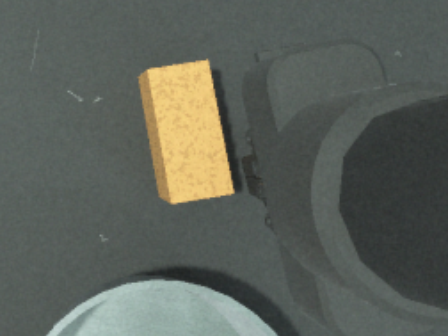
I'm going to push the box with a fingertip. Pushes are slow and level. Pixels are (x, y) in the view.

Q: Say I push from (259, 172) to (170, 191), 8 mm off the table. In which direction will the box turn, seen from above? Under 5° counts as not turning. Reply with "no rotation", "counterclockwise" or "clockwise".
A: clockwise
